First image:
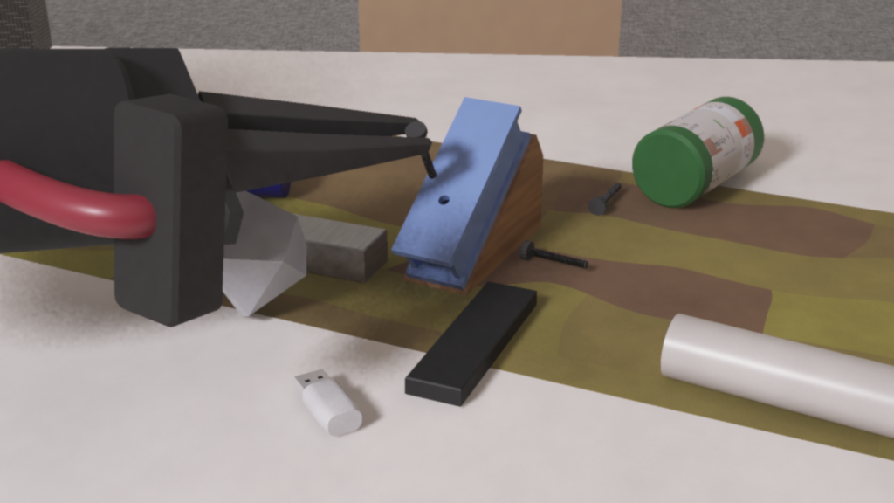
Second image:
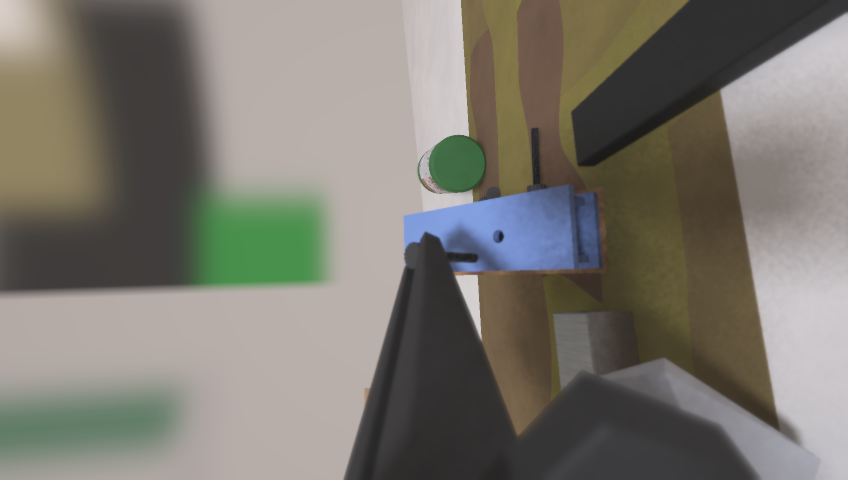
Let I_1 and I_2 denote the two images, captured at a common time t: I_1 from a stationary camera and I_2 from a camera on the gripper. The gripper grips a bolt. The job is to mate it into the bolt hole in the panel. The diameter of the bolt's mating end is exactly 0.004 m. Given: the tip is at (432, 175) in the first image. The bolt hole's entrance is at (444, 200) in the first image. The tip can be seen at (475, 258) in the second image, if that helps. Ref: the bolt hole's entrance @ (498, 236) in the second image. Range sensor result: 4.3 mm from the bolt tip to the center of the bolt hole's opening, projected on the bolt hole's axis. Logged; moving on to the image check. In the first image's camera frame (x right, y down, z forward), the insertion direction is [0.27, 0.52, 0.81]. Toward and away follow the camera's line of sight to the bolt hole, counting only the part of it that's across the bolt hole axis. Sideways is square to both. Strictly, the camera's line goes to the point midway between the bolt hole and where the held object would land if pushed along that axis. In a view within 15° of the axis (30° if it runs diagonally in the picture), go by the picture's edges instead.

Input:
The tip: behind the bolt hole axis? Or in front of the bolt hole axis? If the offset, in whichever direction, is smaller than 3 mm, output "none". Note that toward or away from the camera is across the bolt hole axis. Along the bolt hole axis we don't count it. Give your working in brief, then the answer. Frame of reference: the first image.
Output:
The first image: tip at (432, 175), bolt hole at (444, 200)
The second image: tip at (475, 258), bolt hole at (498, 236)
Let g be the gap along the axis, d the offset away from the first image's camera, and s the offset to the right in the first image
s ≈ 0.2 mm
In the first image it looks 12.2 mm out along the axis: 0.61 g + 0.79 d = 12.2
In the second image it looks 9.4 mm across the axis (down is positive): 0.79 d - 0.61 s = 9.4
Solving: g = 4.4 mm, d = 12.1 mm
Answer: Behind
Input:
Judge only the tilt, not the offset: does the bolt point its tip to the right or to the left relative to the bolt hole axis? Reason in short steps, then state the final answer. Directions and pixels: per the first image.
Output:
Tip at (432, 175)
30 mm back along its center line: (416, 133)
If it were straight, that would be at (413, 136)
The difference has a component of 4.3 px to the right
At about 2.3 px/mm, that's 4.3 / 2.3 = 1.9 mm
Its rear end leans asin(1.9 / 30) = 4° that way, so its tip points to the left
Answer: Left
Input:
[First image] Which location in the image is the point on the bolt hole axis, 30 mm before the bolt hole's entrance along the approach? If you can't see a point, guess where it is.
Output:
(425, 161)
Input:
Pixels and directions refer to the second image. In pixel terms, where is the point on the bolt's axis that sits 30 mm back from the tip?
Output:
(418, 255)
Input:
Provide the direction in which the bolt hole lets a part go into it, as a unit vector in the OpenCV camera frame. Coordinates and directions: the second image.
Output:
[0.73, 0.05, 0.69]
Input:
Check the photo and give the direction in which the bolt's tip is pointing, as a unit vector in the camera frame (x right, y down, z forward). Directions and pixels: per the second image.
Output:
[0.77, 0.07, 0.64]
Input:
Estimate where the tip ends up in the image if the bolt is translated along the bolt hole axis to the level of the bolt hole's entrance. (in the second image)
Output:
(481, 258)
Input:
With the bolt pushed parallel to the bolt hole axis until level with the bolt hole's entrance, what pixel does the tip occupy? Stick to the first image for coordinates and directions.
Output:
(435, 181)
